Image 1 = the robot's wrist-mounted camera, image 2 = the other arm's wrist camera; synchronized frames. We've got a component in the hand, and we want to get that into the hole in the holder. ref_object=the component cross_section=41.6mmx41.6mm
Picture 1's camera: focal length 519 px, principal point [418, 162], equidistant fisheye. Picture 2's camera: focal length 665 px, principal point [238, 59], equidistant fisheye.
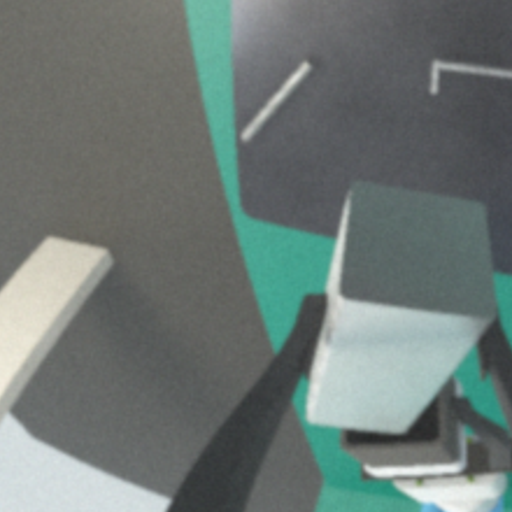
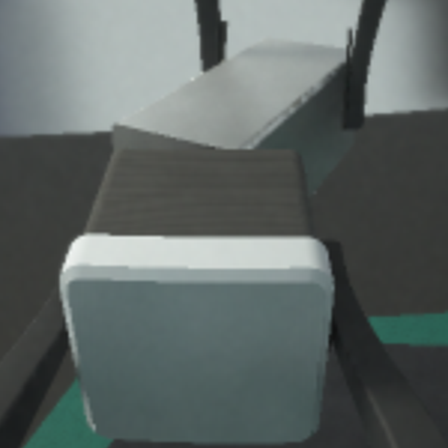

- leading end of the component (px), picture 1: [359, 383]
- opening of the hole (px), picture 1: [392, 399]
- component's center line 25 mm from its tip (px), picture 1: [370, 360]
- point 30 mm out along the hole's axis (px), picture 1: [372, 375]
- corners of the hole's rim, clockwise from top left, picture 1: [350, 361], [437, 353], [439, 441], [344, 445]
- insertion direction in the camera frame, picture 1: [0.22, 0.70, 0.68]
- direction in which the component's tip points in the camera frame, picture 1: [-0.26, 0.71, 0.65]
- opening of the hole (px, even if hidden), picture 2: [208, 229]
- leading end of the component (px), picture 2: [175, 203]
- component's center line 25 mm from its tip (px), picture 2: [217, 168]
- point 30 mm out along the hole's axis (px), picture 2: [212, 173]
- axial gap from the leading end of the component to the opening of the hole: 16.2 mm
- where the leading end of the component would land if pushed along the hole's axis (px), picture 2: [169, 236]
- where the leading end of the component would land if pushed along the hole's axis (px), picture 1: [370, 396]

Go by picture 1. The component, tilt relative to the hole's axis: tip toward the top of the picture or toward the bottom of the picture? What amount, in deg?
2° down

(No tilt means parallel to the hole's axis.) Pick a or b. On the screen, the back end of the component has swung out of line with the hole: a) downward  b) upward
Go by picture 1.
b

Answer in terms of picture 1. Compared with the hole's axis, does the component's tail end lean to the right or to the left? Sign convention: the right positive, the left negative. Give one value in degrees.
27

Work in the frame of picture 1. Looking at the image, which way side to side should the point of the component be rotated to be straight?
Right

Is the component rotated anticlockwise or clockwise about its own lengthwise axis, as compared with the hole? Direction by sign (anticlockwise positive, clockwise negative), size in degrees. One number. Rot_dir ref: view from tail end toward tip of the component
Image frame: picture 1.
0

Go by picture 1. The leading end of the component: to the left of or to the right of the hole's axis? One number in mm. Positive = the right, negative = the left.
-10.1

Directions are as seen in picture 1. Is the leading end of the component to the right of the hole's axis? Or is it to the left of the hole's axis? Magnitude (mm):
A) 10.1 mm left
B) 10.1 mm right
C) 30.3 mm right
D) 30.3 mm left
A

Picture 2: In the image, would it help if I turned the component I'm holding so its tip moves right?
Yes

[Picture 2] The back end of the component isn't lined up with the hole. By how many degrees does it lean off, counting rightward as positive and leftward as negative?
+27°
